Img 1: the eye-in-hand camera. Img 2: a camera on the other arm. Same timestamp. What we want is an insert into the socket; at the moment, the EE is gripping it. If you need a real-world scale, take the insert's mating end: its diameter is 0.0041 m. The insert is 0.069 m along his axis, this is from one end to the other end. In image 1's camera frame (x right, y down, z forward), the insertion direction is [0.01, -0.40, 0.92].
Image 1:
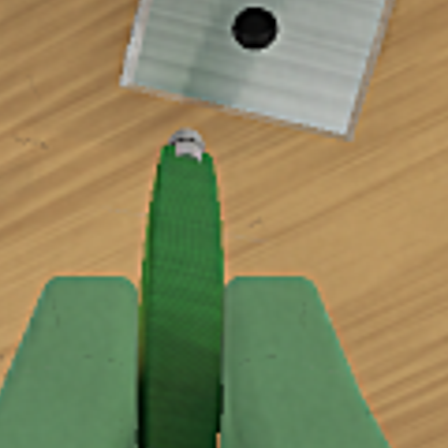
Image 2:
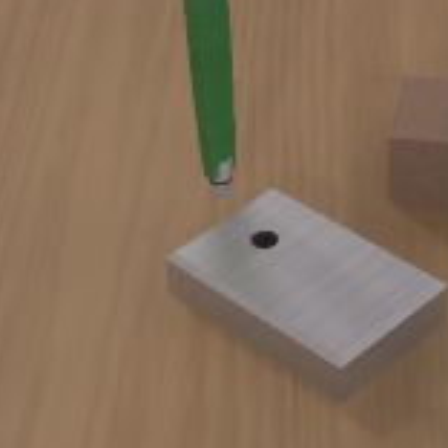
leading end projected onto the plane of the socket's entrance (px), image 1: (185, 144)
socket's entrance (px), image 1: (254, 28)
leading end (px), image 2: (221, 192)

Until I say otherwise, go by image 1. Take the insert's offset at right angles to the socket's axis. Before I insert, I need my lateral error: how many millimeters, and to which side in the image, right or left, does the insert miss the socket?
8 mm, left
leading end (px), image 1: (185, 146)
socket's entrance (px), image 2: (264, 239)
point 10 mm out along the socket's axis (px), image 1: (257, 58)
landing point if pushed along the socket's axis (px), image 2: (221, 194)

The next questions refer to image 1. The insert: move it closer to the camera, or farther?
Closer

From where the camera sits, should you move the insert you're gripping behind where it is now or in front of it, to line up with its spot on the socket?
In front
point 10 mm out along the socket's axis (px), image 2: (261, 191)
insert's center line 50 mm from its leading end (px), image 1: (180, 356)

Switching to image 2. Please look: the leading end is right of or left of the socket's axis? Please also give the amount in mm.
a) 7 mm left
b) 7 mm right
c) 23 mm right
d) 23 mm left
a

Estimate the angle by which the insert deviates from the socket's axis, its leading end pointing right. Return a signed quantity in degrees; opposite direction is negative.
0
